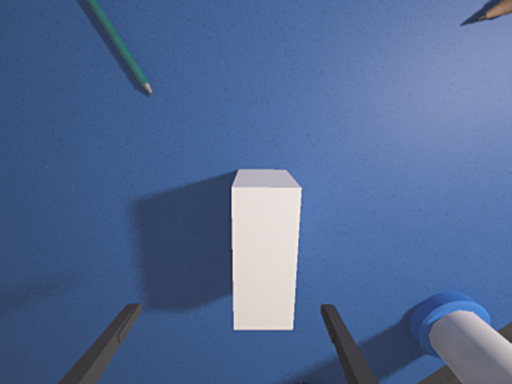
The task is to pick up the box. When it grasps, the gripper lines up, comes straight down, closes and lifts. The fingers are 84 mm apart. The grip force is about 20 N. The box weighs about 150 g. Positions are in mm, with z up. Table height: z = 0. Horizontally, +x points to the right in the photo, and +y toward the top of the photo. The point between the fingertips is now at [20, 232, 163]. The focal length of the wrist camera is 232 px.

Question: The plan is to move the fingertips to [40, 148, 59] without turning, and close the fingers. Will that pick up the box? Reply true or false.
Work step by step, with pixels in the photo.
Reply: Open fingertips: [221, 301] and [305, 301]
Their height above the table: 59 mm
Way in: clear.
The fingers overlap it by 27 mm from their tips.
Width at the pads: 51 mm
Once gripped, the pads press on it head-on.
Weight: about 150 g
Center of mass: [262, 240], 58 mm horizontally from the middle of where it's gripped
The pads can hold that.
Answer: true
